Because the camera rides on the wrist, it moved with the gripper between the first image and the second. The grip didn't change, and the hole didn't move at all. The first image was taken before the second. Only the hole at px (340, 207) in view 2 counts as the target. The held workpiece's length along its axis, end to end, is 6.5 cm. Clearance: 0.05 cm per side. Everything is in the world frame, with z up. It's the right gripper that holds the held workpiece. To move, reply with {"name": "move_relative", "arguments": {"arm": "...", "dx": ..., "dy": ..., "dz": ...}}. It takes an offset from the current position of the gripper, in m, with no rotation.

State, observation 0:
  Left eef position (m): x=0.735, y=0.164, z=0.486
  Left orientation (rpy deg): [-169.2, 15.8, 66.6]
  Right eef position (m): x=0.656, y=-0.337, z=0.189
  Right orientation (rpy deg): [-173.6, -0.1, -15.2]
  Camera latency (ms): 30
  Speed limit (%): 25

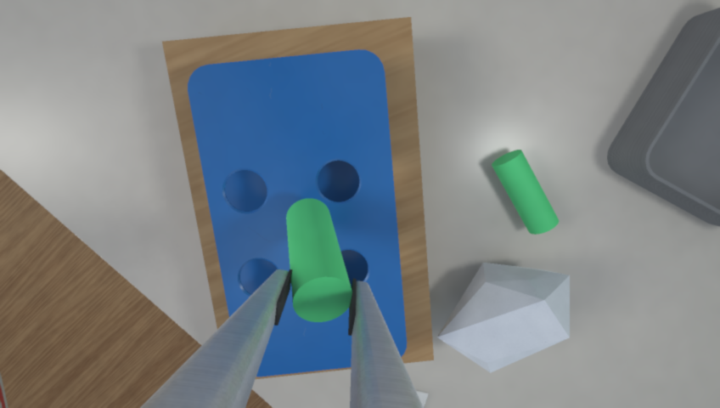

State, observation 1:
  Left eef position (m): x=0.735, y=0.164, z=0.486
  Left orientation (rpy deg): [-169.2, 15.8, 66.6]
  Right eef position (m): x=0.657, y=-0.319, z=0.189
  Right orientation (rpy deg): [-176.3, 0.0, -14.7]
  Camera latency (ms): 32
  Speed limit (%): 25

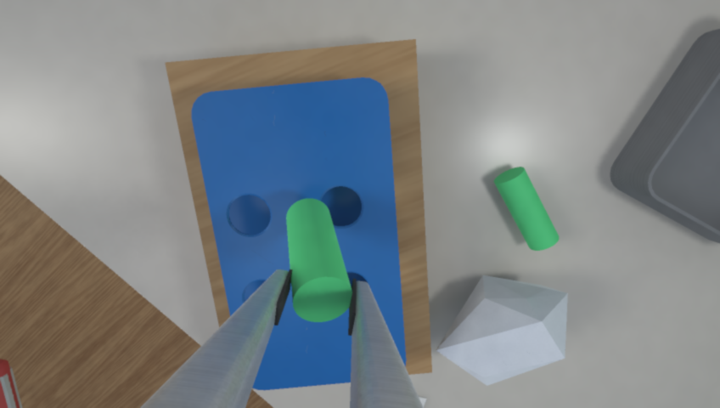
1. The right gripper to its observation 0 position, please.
{"name": "move_relative", "arguments": {"arm": "right", "dx": -0.001, "dy": -0.018, "dz": 0.000}}
